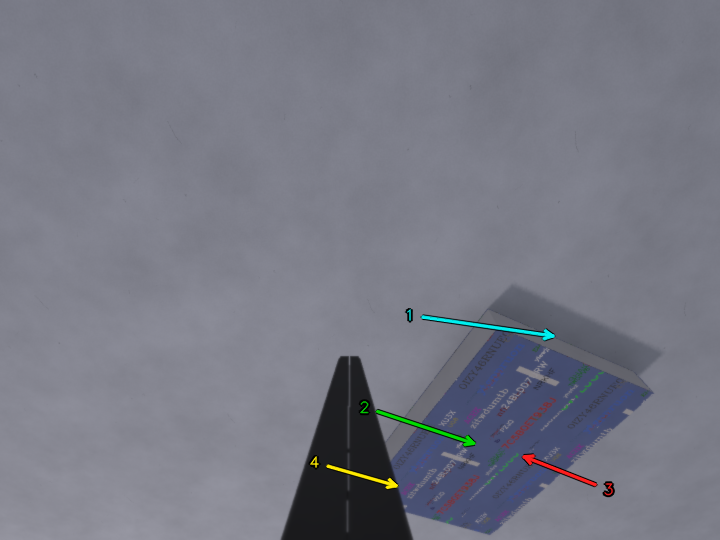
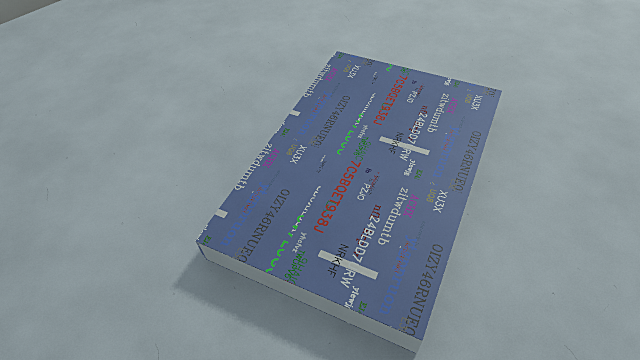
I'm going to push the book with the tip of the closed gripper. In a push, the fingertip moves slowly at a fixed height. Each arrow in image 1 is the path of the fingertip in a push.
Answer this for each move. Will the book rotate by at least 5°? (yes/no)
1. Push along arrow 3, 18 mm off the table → no
